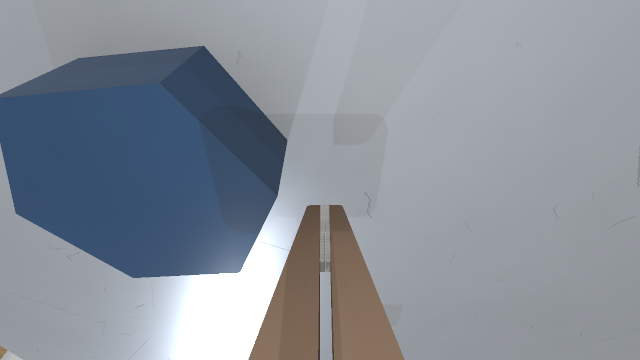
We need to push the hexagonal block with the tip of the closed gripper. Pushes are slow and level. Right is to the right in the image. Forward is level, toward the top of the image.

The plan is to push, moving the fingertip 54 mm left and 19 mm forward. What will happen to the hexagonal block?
It slides along with almost no turn.

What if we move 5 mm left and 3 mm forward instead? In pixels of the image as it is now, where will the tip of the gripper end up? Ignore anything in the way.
[312, 204]

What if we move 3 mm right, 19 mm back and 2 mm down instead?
[332, 236]

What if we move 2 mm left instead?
[320, 209]
